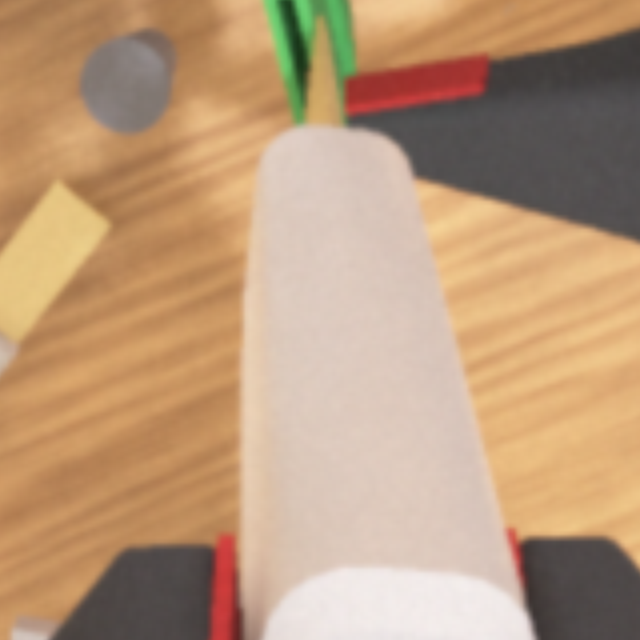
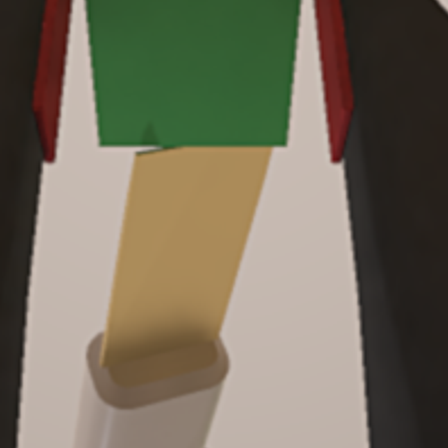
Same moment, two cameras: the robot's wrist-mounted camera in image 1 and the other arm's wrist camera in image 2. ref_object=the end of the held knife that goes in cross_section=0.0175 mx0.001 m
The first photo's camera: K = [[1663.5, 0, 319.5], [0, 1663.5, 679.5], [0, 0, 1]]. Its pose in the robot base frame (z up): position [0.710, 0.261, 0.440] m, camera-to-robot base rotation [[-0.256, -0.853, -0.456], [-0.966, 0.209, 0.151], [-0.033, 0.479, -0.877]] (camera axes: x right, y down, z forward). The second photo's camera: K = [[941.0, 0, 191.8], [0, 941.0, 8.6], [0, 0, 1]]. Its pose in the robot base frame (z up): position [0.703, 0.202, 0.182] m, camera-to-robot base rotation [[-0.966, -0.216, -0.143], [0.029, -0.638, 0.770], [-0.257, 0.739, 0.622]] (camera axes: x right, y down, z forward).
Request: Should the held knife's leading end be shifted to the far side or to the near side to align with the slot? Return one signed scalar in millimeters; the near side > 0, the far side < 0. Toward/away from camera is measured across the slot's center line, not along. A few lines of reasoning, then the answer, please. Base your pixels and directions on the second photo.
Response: The second photo: tip at [208, 141], slot at [193, 132]
The first photo: tip at [309, 103], slot at [305, 82]
Let g be the gap along the axis, d the offset away from the second photo's camera, and s the offset to the right in the second photo
s ≈ 1.7 mm
In the second photo it looks 1.1 mm out along the axis: 0.67 g - 0.75 d + 0.01 s = 1.1
In the first photo it looks 0.4 mm across the axis (right is positive): -0.97 d + 0.23 s = 0.4
Solving: g = 1.6 mm, d = 0.0 mm
Final answer: 0.0

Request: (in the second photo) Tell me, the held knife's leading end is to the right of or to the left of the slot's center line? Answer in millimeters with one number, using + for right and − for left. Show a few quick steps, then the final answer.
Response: Tip at [208, 141], slot at [193, 132]
Gap along the axis ≈ 1.6 mm
Pushed straight in, it lands at [208, 132]
Its miss has a component of 15.2 px right
Scale that way ≈ 8.89 px/mm
Offset = 15.2 / 8.89 = 1.7 mm
Final answer: 1.7

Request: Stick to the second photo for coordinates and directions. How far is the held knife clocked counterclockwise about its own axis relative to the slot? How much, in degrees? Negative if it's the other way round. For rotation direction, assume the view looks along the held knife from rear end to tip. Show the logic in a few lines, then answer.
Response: Across its tip, its midline runs from [135, 153] to [276, 130]
Matched to the slot, that would run from [132, 133] to [283, 149]
So it's rolled about 20° clockwise
Final answer: -20

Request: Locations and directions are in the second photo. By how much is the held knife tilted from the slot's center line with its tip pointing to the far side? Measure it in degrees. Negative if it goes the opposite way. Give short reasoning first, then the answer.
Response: Tip at [208, 141]
50 mm back along its center line: [153, 382]
If it were straight, that would be at [204, 365]
The difference has a component of 19.5 px to the near side
At about 6.45 px/mm, that's 19.5 / 6.45 = 3.0 mm
Its rear end leans asin(3.0 / 50) = 3° that way, so its tip points to the far side
Final answer: 3

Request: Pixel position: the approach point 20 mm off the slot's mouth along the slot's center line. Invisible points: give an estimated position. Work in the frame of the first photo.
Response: [307, 171]

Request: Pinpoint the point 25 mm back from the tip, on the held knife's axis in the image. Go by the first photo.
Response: [318, 178]

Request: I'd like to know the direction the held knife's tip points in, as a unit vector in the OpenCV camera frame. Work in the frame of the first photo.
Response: [-0.04, -0.56, 0.83]

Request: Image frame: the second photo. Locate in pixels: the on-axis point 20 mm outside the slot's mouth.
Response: [193, 238]

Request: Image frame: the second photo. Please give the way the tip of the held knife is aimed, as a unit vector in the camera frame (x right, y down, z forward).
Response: [0.15, -0.78, -0.60]

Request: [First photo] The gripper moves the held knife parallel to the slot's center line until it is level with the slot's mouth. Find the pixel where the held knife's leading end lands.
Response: [309, 97]

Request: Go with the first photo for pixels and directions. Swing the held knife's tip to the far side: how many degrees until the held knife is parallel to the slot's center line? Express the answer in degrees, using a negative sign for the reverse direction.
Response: -9

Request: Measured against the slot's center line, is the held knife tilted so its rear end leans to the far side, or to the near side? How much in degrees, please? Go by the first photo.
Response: 9° to the near side
